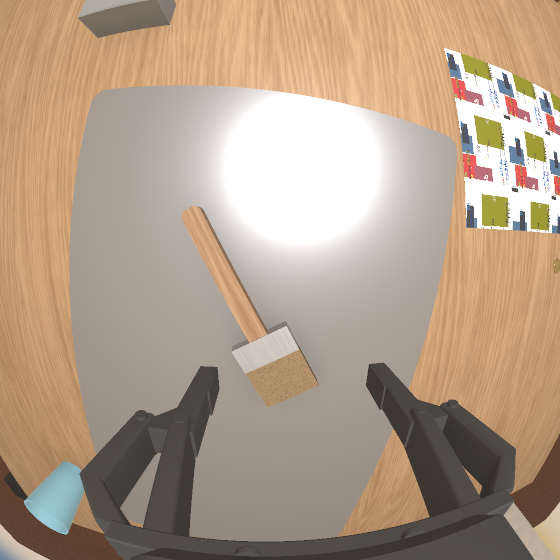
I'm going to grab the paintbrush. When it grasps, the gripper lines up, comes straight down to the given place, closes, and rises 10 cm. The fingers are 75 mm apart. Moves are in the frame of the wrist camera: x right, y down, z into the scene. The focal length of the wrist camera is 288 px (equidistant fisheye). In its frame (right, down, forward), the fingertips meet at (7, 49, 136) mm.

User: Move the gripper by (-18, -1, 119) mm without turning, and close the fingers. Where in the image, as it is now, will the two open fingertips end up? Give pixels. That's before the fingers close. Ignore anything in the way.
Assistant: (226, 332) and (309, 332)

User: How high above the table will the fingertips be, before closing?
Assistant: 9 mm

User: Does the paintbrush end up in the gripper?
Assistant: Yes.
